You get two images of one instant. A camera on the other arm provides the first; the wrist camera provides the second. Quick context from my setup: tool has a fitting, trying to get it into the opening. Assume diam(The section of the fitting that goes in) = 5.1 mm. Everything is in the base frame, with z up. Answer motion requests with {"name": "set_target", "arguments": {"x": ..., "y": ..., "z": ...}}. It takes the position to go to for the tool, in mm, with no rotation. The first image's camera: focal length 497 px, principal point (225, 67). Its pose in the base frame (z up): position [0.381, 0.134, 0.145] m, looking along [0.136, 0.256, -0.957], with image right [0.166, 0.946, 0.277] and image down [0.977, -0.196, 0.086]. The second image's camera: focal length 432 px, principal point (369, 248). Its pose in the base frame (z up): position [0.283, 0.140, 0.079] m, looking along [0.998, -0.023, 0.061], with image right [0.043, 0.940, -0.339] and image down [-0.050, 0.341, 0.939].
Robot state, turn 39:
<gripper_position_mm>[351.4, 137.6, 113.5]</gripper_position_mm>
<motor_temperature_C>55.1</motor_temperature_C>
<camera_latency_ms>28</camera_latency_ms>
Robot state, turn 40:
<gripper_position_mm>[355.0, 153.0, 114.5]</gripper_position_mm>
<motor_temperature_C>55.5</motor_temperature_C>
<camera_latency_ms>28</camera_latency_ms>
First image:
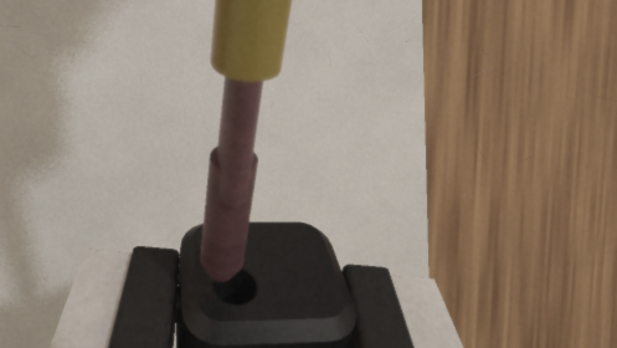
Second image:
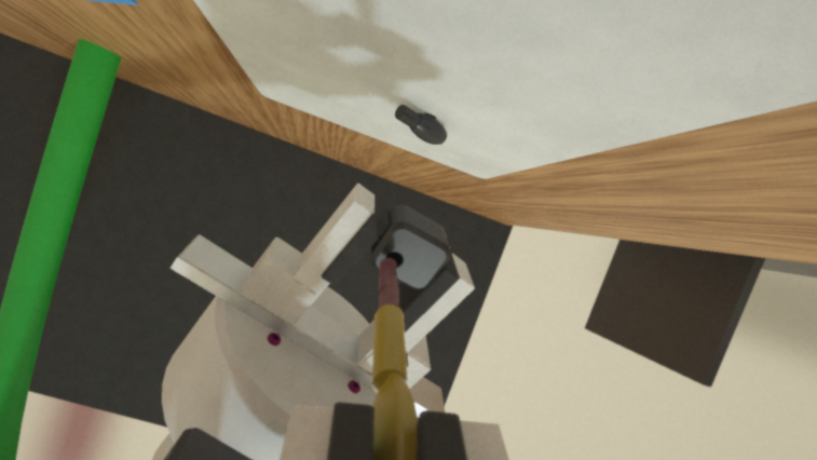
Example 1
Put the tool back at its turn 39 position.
{"name": "set_target", "arguments": {"x": 351.4, "y": 137.6, "z": 113.5}}
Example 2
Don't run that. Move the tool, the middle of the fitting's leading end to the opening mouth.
{"name": "set_target", "arguments": {"x": 357.7, "y": 154.8, "z": 113.5}}
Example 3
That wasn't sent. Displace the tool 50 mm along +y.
{"name": "set_target", "arguments": {"x": 355.0, "y": 203.0, "z": 114.5}}
